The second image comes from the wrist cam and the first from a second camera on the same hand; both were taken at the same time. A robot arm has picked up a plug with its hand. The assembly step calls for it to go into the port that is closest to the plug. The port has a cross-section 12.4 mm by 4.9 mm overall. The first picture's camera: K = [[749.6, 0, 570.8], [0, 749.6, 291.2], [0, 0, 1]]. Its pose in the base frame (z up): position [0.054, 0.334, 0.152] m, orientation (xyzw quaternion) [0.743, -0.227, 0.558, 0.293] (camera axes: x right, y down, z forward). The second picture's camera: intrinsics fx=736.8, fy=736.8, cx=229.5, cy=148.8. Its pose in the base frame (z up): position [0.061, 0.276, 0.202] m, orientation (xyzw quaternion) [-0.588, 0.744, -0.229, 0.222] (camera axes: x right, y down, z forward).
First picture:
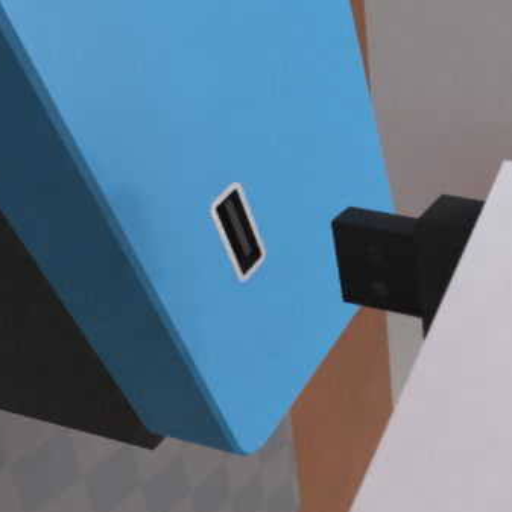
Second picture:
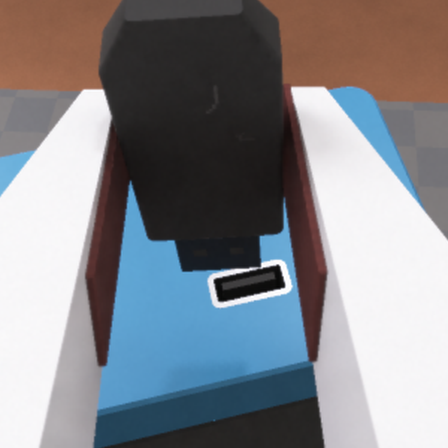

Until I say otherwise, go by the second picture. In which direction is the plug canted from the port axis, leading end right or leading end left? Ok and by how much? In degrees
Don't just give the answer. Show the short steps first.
Leading end at (221, 257)
50 mm back along its center line: (184, 8)
If it were straight, that would be at (184, 8)
The difference has a component of 0.0 px right
At about 10.27 px/mm, that's 0.0 / 10.27 = 0.0 mm
Its back end leans asin(0.0 / 50) = 0° that way
Answer: 0°

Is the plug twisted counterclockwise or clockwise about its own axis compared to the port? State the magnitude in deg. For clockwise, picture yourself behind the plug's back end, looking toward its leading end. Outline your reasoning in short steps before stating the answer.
Across its leading end, its midline runs from (181, 259) to (260, 255)
Matched to the port, that would run from (182, 265) to (259, 248)
So it's rolled about 11° clockwise
Answer: clockwise, 11°

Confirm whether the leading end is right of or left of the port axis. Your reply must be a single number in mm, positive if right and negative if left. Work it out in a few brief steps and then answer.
Leading end at (221, 257), port at (249, 283)
Gap along the axis ≈ 20.5 mm
Pushed straight in, it lands at (229, 314)
Its miss has a component of 23.4 px left
Scale that way ≈ 5.69 px/mm
Offset = 23.4 / 5.69 = 4.1 mm
Answer: -4.1

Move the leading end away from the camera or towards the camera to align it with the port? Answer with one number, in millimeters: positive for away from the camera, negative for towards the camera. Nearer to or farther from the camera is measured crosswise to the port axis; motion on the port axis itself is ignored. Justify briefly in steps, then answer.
The second picture: leading end at (221, 257), port at (249, 283)
The first picture: leading end at (345, 254), port at (239, 233)
Let g be the gap along the axis, d the offset away from the second picture's camera, and s the offset to the right in the second picture
s ≈ -4.1 mm
In the second picture it looks 4.2 mm out along the axis: 0.45 g + 0.89 d + 0.03 s = 4.2
In the first picture it looks 12.5 mm out along the axis: 0.81 g + 0.46 d + 0.37 s = 12.5
Solving: g = 20.4 mm, d = -5.5 mm
Answer: 5.5
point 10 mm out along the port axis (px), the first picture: (302, 244)
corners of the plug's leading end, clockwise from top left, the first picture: (329, 220), (348, 204), (359, 285), (341, 302)
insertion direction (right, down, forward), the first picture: [-0.96, -0.18, 0.21]
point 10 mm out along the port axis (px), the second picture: (247, 256)
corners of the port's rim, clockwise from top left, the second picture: (212, 278), (279, 263), (286, 288), (218, 303)
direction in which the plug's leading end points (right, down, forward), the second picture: [0.06, 0.60, 0.80]
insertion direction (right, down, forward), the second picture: [0.06, 0.60, 0.80]
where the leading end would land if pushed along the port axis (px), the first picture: (206, 228)
